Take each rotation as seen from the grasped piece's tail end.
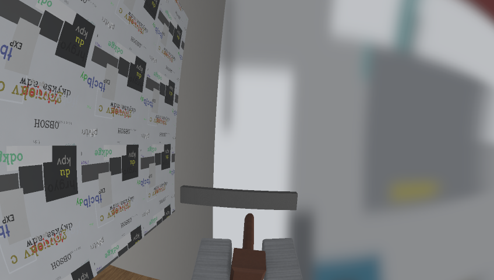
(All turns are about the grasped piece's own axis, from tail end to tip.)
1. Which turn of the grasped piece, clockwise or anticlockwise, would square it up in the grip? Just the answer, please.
Anticlockwise
